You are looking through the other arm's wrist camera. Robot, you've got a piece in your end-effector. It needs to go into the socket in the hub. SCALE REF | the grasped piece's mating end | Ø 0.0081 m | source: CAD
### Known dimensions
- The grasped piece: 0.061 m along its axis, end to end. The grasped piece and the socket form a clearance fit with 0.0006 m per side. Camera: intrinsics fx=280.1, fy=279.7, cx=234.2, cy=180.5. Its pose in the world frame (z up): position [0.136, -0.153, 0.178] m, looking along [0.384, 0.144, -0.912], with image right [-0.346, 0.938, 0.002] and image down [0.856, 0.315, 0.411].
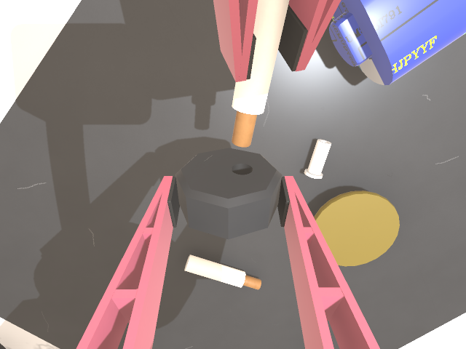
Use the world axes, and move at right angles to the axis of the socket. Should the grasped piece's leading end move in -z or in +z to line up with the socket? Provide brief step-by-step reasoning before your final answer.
Move right ≈ 0.7 mm, along [-0.33, 0.94, 0.03]
Move away from the camera ≈ -2.4 mm, along [-0.17, -0.02, -0.99]
z: 0.7 × 0.03 + -2.4 × -0.99 = 2.4 mm
Answer: +z

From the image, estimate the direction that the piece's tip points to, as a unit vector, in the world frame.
[0.97, 0.18, -0.15]

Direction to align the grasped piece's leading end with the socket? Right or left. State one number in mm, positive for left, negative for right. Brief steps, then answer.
Tip at (241, 142), socket at (242, 169)
Gap along the axis ≈ 11.1 mm
Pushed straight in, it lands at (240, 166)
Its miss has a component of 1.6 px left
Scale that way ≈ 2.32 px/mm
Offset = 1.6 / 2.32 = 0.7 mm
Answer: -0.7

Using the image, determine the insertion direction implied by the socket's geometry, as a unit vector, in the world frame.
[0.93, 0.33, -0.16]

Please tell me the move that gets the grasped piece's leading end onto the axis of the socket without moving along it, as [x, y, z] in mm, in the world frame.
[0.2, 0.7, 2.4]

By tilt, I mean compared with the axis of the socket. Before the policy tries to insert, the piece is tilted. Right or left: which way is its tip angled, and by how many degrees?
Left, 9 degrees

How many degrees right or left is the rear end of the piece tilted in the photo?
9° right.

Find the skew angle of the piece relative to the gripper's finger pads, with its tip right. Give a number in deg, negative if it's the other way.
-14

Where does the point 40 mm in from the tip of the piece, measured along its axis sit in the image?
(262, 36)

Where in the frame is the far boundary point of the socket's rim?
(242, 163)

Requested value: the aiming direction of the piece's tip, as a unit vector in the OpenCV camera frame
[-0.16, 0.83, 0.54]

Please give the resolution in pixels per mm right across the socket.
2.3

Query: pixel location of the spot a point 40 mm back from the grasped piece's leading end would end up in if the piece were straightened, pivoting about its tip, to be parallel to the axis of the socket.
(244, 34)
